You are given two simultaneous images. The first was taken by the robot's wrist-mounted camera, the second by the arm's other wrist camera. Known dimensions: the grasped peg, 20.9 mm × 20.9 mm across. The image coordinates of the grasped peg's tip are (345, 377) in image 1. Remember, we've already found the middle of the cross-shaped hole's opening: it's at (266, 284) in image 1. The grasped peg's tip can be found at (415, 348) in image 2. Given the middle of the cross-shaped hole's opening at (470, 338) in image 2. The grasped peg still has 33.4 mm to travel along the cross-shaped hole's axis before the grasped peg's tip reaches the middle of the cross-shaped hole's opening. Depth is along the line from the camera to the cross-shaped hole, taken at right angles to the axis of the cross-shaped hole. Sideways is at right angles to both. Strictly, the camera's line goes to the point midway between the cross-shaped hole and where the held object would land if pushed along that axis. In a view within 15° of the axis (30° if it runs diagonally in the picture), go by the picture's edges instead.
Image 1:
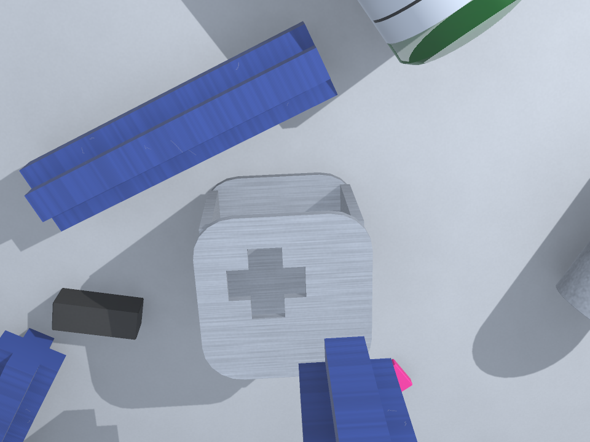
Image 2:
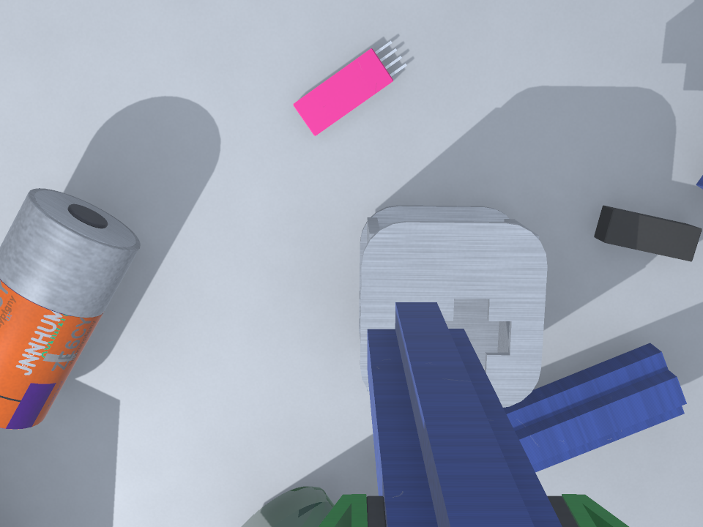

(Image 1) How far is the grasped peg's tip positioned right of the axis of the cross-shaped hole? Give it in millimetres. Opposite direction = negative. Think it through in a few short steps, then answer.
Tip at (345, 377), cross-shaped hole at (266, 284)
Gap along the axis ≈ 33.4 mm
Pushed straight in, it lands at (331, 305)
Its miss has a component of 61.8 px right
Scale that way ≈ 3.65 px/mm
Offset = 61.8 / 3.65 = 16.9 mm
So: 16.9
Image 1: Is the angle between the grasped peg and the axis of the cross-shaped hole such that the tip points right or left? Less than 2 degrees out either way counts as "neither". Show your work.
Tip at (345, 377)
10 mm back along its center line: (350, 404)
If it were straight, that would be at (350, 405)
The difference has a component of 0.5 px left
At about 4.68 px/mm, that's 0.5 / 4.68 = 0.1 mm
Its rear end leans asin(0.1 / 10) = 1° that way, so its tip points right
So: neither
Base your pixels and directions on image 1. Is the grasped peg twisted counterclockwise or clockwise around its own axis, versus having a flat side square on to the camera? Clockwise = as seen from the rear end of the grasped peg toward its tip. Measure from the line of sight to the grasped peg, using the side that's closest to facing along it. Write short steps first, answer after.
Across its tip, its midline runs from (299, 380) to (390, 374)
Square to the camera, that would run from (300, 385) to (390, 369)
So it's rolled about 8° clockwise
So: clockwise
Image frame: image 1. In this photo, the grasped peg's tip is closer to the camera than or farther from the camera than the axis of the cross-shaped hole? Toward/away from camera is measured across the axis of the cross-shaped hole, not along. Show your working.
Image 1: tip at (345, 377), cross-shaped hole at (266, 284)
Image 2: tip at (415, 348), cross-shaped hole at (470, 338)
Let g be the gap along the axis, d the offset away from image 1's camera, and s the offset to the right in image 1
s ≈ 16.9 mm
In image 1 it looks 21.4 mm out along the axis: 0.46 g + 0.88 d - 0.09 s = 21.4
In image 2 it looks -3.3 mm out along the axis: 0.32 g - 0.86 d - 0.4 s = -3.3
Solving: g = 33.6 mm, d = 8.5 mm
So: farther
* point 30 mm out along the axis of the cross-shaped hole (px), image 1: (267, 345)
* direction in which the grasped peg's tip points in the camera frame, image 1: [-0.03, -0.34, 0.94]
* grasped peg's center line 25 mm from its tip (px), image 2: (427, 393)
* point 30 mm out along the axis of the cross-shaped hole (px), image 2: (490, 376)
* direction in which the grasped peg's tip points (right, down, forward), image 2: [-0.01, -0.23, 0.97]
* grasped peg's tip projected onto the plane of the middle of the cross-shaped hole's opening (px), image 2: (404, 309)
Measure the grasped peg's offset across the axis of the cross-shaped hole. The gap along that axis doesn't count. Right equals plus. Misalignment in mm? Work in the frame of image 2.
-13.0 mm
